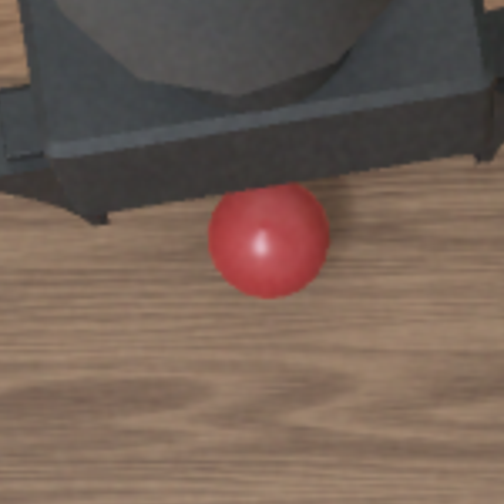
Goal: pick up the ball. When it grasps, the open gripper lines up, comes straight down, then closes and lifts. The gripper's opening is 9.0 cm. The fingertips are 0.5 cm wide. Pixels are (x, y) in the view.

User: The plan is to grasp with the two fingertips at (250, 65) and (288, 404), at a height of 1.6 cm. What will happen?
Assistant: It's held firmly, and lifts cleanly.
